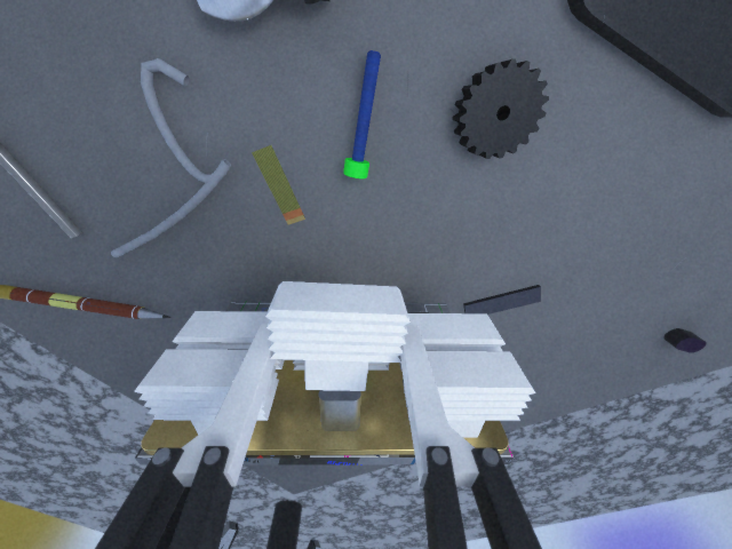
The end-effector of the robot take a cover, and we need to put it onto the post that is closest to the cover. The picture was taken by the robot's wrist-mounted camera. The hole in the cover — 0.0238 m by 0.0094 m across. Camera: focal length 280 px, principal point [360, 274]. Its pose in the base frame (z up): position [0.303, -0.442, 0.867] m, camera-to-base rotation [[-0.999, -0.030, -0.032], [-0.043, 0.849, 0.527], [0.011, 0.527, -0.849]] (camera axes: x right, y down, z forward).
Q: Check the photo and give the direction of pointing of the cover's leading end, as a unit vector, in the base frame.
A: [0.03, 1.00, 0.06]
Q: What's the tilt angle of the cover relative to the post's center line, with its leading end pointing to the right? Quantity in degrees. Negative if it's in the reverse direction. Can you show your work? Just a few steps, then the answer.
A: Leading end at [336, 378]
30 mm back along its center line: [338, 333]
If it were straight, that would be at [334, 335]
The difference has a component of 3.9 px to the right
At about 2.18 px/mm, that's 3.9 / 2.18 = 1.8 mm
Its tail end leans asin(1.8 / 30) = 3° that way, so its leading end points to the left
Answer: -3
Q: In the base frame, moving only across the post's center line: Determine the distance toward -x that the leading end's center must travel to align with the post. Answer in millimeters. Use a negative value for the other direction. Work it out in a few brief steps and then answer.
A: Move to the right ≈ 1.7 mm, along [-1.00, -0.02, -0.08]
Move away from the viewer ≈ -0.6 mm, along [0.08, 0.00, -1.00]
x: 1.7 × -1.0 + -0.6 × 0.08 = -1.7 mm
Answer: +1.7
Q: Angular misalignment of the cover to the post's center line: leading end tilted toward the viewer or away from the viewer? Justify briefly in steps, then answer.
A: If it were straight, the cover would be seen about 38° from end-on
It's seen about 41° from end-on
Its tail end leans 41 - 38 = 3° away from the viewer, so its leading end points toward the viewer
Answer: toward
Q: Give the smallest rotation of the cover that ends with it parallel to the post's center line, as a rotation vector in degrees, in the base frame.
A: [-4, 0, 3]
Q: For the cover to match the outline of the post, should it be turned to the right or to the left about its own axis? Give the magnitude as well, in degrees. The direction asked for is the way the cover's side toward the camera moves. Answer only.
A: 1° left
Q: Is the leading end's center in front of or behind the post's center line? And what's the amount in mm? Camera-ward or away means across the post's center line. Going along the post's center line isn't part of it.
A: 0.6 mm behind
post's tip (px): [339, 393]
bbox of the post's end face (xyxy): [318, 387, 360, 400]
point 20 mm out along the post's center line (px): [339, 368]
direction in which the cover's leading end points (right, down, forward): [-0.08, 0.88, 0.47]
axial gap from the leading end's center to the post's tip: 12.0 mm
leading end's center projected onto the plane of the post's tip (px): [336, 393]
